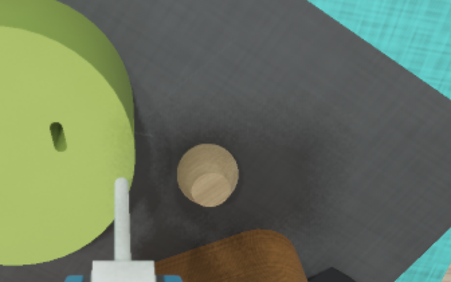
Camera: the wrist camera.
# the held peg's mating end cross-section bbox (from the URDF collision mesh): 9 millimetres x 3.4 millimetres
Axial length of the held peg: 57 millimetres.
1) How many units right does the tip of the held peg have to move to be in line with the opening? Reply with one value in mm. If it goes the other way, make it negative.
-18
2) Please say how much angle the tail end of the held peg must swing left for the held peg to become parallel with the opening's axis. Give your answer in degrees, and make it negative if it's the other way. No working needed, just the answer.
1
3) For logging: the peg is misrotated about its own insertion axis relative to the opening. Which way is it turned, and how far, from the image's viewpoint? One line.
clockwise 10 degrees
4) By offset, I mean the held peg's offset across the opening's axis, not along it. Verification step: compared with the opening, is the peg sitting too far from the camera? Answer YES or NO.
YES
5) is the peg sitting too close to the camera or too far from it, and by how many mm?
too far from the camera, 6 mm
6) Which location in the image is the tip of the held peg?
(121, 192)
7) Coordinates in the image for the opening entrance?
(58, 137)
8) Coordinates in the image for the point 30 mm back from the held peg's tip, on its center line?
(122, 258)
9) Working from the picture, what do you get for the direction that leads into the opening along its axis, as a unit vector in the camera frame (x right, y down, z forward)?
[0.00, -0.54, 0.84]
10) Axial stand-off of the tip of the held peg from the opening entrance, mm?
17 mm
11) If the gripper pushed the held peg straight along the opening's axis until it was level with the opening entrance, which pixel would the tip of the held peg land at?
(121, 161)
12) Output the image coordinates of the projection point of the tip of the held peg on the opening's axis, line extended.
(52, 166)
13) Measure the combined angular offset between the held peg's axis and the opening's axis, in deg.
1°
